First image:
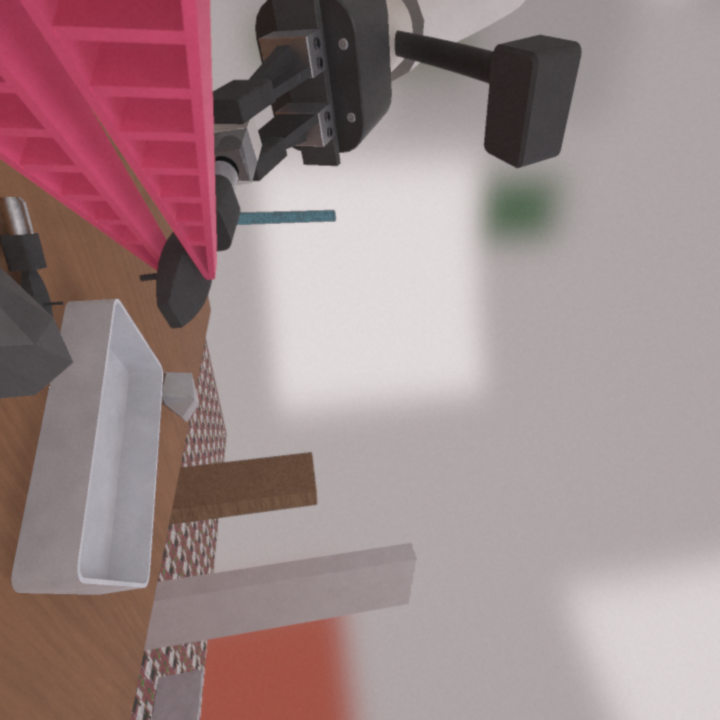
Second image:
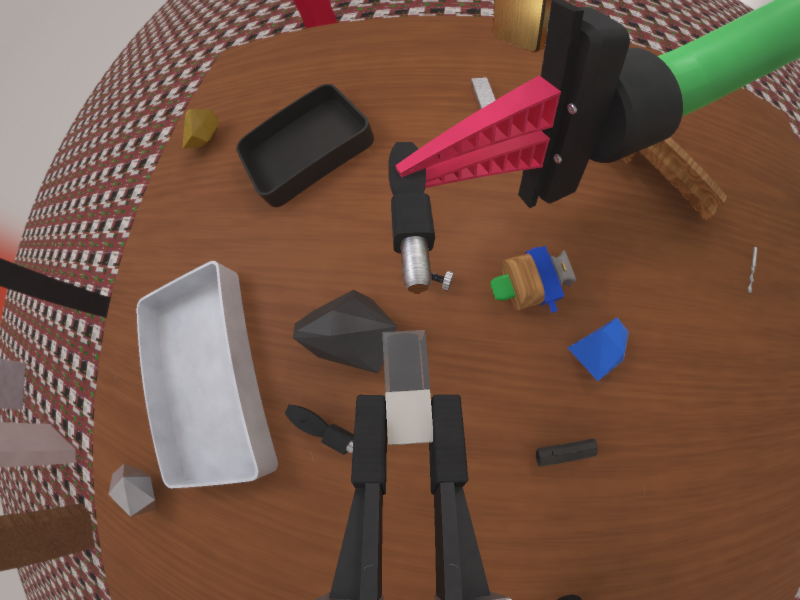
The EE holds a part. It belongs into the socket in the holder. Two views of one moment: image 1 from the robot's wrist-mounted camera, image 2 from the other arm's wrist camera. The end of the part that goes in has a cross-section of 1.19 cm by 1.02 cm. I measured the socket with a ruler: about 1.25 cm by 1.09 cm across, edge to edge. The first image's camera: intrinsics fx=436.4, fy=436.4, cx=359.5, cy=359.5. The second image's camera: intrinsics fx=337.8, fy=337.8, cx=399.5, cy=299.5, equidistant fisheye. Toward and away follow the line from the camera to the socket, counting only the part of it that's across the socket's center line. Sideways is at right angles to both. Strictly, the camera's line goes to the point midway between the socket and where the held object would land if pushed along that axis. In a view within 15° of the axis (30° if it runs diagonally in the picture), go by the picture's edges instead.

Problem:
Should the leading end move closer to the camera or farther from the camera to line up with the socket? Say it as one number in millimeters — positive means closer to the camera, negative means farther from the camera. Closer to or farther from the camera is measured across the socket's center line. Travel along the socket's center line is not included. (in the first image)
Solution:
-8
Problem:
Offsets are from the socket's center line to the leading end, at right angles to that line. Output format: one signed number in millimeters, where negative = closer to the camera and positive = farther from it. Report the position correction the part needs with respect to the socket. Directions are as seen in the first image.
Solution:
8
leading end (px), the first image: [224, 172]
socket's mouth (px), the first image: [224, 169]
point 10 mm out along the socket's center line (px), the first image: [219, 182]
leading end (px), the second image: [418, 288]
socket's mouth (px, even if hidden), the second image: [402, 337]
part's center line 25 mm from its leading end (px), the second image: [412, 229]
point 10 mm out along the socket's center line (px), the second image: [401, 310]
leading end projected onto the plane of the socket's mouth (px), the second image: [421, 332]
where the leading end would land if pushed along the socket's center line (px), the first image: [231, 151]
